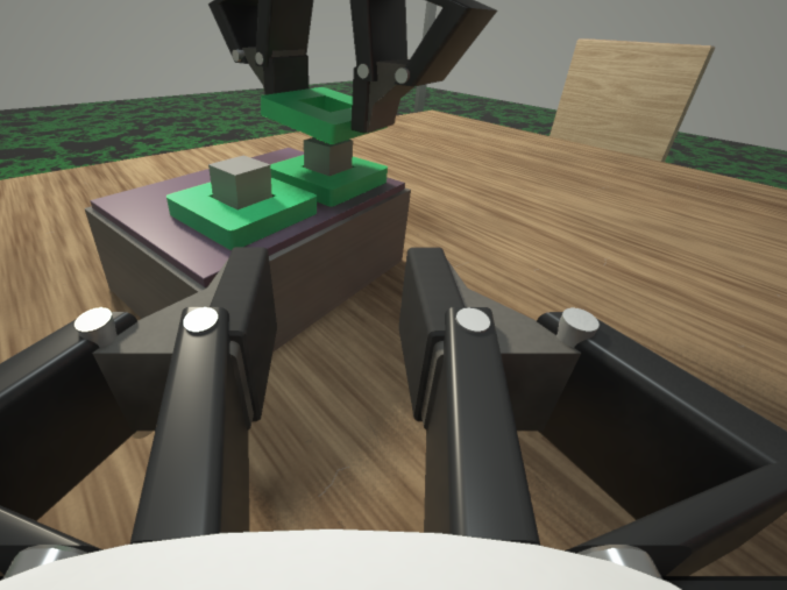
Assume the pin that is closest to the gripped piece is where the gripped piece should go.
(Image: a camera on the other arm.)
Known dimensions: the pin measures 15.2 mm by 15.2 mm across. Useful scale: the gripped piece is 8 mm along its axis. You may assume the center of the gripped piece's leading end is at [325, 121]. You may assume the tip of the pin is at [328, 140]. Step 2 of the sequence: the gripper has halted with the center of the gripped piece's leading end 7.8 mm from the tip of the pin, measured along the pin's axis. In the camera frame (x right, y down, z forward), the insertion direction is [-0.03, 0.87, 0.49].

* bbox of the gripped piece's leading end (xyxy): [258, 103, 389, 145]
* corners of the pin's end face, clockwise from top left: [303, 139], [327, 133], [353, 140], [329, 147]
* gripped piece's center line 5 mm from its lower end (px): [327, 109]
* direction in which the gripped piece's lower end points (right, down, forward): [-0.13, 0.83, 0.55]
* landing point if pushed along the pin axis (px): [325, 139]
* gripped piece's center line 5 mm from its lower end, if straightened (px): [325, 109]
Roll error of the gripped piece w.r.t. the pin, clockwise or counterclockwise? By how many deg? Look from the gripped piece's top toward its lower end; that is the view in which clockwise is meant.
2.1° counterclockwise
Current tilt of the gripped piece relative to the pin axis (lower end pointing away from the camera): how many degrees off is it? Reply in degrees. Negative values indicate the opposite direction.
4.3
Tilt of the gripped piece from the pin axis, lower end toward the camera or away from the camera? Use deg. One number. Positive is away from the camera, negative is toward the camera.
4.3
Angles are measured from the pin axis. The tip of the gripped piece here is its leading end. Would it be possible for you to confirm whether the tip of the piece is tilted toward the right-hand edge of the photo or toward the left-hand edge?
It is tilted toward the left-hand edge.
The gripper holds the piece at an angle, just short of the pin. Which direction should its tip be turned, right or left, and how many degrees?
Right, 5.7 degrees
